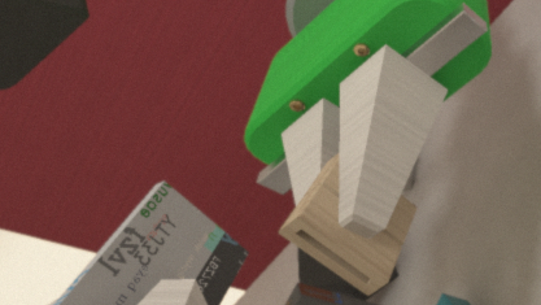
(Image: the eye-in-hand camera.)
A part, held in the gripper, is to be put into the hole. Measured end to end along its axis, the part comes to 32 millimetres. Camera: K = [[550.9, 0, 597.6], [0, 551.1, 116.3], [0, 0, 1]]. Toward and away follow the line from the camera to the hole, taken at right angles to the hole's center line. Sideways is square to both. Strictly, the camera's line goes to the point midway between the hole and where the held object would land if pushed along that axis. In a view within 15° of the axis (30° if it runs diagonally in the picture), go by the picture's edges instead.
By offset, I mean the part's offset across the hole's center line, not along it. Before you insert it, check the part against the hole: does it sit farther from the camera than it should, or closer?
Closer
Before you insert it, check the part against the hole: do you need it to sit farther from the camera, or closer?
Farther
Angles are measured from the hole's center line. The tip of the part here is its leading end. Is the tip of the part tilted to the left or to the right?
The tip is tilted to the left.
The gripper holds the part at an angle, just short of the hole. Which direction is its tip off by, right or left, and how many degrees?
Left, 6 degrees
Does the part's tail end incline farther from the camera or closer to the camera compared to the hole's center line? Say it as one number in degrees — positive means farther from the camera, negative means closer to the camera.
0
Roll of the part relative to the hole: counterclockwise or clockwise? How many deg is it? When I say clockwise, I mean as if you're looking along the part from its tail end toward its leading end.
Clockwise, 14°
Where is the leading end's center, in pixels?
(205, 219)
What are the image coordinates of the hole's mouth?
(335, 257)
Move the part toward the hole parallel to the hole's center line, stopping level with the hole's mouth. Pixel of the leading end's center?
(247, 172)
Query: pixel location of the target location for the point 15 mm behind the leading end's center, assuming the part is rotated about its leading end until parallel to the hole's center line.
(160, 269)
